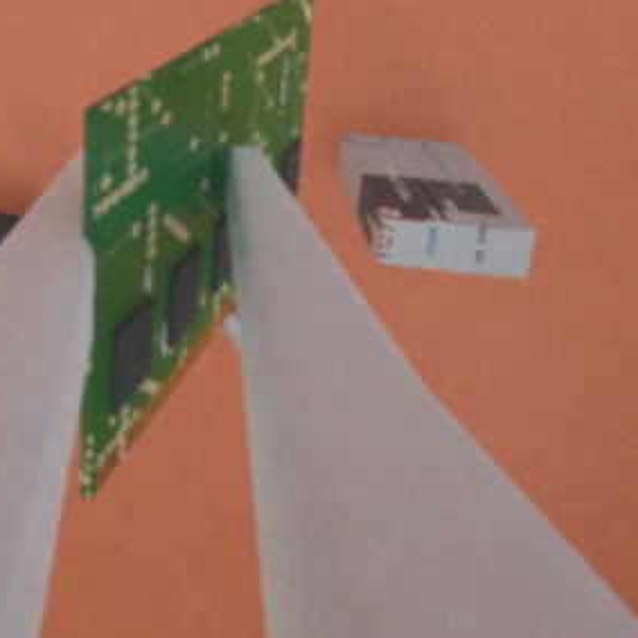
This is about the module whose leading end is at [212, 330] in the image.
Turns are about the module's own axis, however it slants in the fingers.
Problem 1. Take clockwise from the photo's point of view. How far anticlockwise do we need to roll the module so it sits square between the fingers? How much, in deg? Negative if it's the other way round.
28
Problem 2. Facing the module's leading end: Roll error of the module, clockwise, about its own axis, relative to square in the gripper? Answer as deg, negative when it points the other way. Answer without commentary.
-28
